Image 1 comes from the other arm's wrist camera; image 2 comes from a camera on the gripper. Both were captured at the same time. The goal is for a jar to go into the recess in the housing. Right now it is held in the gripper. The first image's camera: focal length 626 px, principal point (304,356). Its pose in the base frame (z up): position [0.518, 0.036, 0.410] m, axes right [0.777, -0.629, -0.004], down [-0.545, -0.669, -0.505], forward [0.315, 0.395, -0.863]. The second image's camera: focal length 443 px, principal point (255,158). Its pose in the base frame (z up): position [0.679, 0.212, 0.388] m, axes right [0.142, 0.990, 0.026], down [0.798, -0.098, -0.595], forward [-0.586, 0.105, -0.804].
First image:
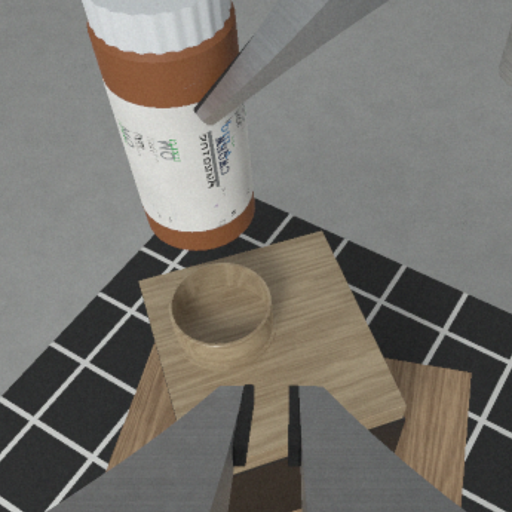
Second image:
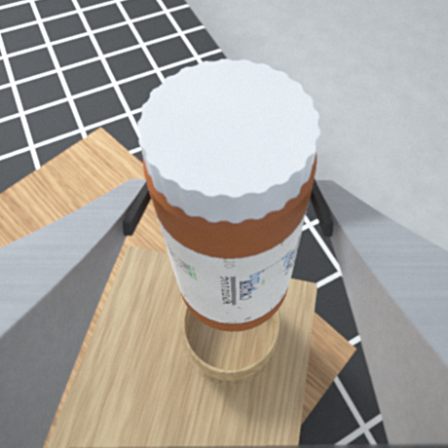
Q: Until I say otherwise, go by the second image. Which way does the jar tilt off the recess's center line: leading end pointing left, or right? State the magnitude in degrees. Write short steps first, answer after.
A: Leading end at (234,276)
50 mm back along its center line: (232,222)
If it were straight, that would be at (232,222)
The difference has a component of 0.0 px right
At about 2.88 px/mm, that's 0.0 / 2.88 = 0.0 mm
Its top leans asin(0.0 / 50) = 0° that way
Final answer: 0 deg

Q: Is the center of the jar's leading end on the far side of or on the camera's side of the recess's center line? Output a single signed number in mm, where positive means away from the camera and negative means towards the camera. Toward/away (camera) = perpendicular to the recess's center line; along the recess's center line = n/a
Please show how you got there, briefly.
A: The second image: leading end at (234,276), recess at (231,319)
The first image: leading end at (201,211), recess at (220,302)
Let g be the gap along the axis, d the offset away from the second image's camera, and s the offset to the right in the second image
s ≈ 2.5 mm
In the second image it looks 17.6 mm out along the axis: 0.28 g + 0.96 d - 0.02 s = 17.6
In the first image it looks 41.2 mm out along the axis: 0.59 g - 0.3 d + 0.75 s = 41.2
Solving: g = 66.2 mm, d = -0.9 mm
Final answer: -0.9
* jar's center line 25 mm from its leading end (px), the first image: (193,169)
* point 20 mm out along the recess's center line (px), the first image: (215,279)
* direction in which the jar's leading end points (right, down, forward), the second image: [-0.03, 0.59, 0.80]
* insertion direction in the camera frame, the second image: [-0.03, 0.59, 0.80]
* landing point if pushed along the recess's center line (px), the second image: (235,321)
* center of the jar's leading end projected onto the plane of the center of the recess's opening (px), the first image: (219,298)
